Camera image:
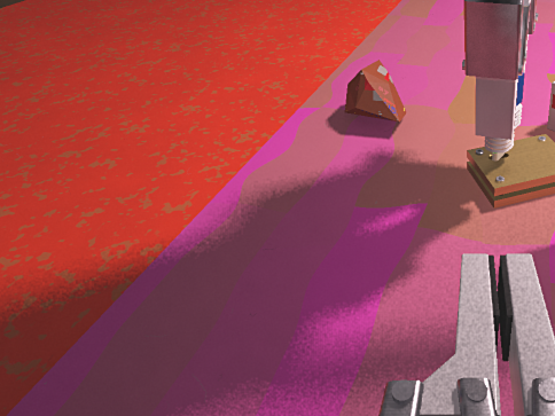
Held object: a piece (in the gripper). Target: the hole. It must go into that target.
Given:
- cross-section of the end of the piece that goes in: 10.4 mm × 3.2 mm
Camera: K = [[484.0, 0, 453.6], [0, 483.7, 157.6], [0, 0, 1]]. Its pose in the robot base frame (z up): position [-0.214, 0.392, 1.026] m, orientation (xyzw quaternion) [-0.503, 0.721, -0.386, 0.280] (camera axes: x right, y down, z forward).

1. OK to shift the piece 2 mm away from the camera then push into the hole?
Not yet. Twist the piece 36 deg clockwise, as seen from its top. Then make that move, and push it straight in.

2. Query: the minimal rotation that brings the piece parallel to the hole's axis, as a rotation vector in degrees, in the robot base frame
[0, 2, 0]

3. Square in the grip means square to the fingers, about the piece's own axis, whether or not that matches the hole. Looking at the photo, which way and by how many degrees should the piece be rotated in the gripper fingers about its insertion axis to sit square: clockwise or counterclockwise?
counterclockwise, 21°

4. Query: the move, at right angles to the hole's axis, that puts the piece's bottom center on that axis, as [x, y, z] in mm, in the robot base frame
[1.9, -1.1, 0.0]

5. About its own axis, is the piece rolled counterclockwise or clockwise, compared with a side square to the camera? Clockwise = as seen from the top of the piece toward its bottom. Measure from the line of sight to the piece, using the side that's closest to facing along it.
Clockwise

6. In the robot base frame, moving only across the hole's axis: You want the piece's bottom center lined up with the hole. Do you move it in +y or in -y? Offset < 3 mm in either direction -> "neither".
neither
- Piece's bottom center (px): (498, 156)
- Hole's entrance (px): (498, 156)
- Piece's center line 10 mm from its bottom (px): (499, 141)
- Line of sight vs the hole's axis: 57 deg
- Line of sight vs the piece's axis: 56 deg
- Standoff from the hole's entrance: 1 mm
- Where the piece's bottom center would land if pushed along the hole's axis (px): (498, 158)
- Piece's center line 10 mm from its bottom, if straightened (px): (499, 141)
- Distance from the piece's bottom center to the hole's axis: 2 mm
